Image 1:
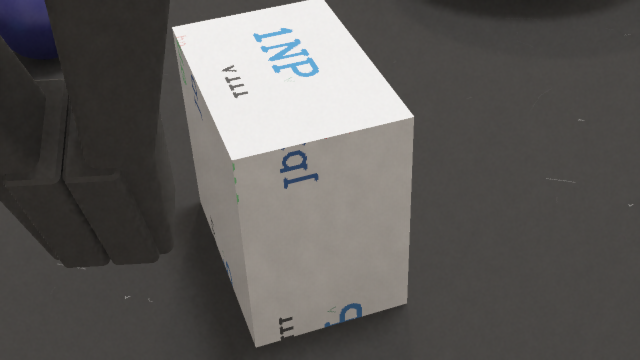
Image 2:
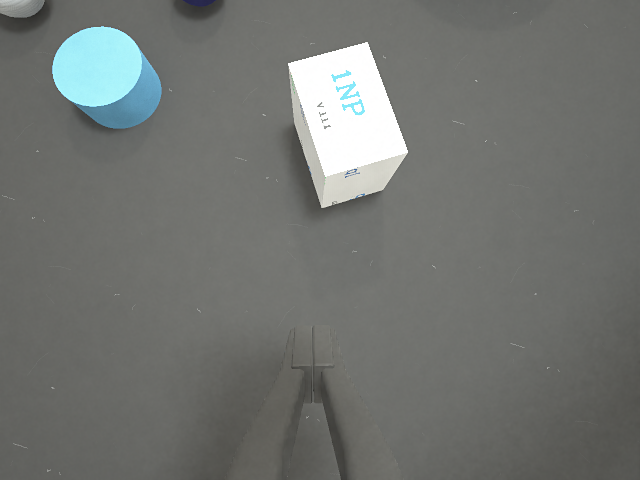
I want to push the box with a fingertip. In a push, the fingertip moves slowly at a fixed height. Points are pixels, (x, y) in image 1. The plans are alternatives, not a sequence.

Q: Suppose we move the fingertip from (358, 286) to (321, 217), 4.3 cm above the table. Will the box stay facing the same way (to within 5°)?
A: Yes.

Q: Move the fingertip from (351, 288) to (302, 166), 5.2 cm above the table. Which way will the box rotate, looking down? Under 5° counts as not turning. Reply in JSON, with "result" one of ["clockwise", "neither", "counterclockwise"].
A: {"result": "neither"}

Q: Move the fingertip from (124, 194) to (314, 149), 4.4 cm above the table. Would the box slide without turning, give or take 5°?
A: Yes.
